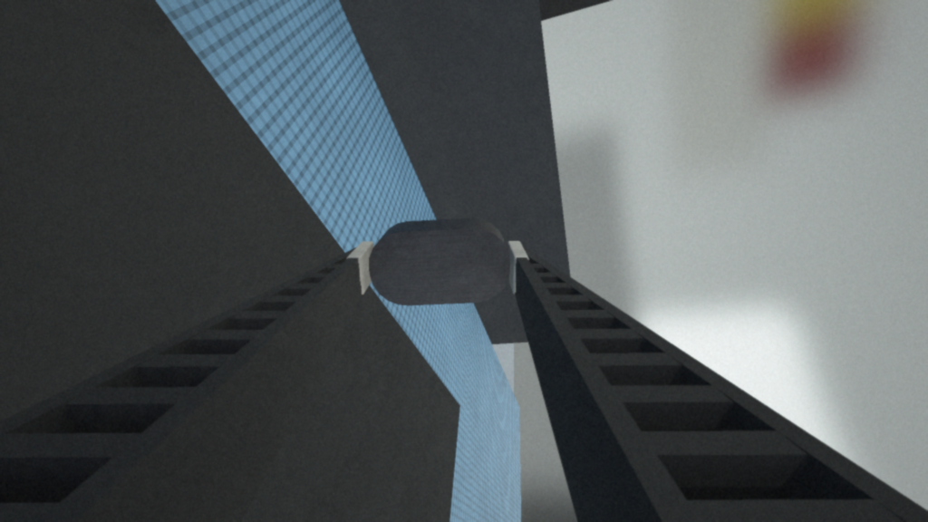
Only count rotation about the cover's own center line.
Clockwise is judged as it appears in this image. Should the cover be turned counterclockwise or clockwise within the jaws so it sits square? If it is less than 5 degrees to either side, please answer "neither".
neither

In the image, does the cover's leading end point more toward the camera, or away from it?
away

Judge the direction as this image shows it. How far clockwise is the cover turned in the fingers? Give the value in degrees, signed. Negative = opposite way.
-3

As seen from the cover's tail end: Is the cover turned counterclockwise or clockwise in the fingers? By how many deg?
counterclockwise, 3 degrees
